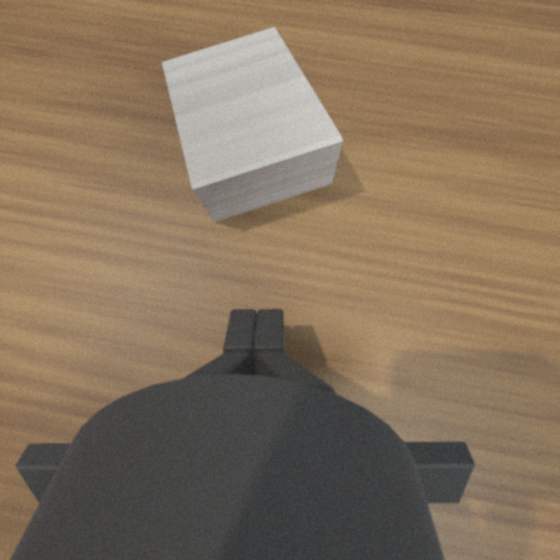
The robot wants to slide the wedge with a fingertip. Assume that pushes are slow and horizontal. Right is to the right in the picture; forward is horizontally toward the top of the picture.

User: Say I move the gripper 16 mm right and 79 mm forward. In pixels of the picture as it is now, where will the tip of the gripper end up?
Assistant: [305, 106]

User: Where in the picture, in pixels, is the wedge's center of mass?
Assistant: [249, 129]

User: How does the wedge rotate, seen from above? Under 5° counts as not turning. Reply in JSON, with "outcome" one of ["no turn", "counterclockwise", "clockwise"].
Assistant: {"outcome": "counterclockwise"}

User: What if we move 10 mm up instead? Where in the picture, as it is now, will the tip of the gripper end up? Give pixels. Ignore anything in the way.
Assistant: [255, 330]

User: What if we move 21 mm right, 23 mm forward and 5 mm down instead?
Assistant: [321, 264]

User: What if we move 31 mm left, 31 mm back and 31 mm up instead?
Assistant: [112, 463]

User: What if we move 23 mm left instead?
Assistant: [185, 331]

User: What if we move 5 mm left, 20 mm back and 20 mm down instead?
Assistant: [249, 389]

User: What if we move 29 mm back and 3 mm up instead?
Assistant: [256, 428]

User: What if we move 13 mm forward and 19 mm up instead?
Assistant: [253, 280]
